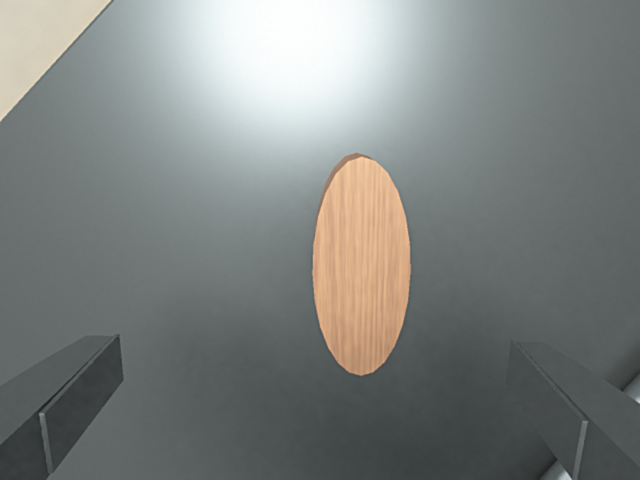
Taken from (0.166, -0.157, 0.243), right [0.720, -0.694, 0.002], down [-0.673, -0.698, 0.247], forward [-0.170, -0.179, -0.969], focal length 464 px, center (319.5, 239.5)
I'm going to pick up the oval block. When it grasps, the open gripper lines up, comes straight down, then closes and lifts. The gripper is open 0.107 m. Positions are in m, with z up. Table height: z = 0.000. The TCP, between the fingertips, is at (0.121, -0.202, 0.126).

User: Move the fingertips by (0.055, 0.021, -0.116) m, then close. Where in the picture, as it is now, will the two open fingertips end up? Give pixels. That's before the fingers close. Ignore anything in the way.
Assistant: (258, 141) and (476, 145)

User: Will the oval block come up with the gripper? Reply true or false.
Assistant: false
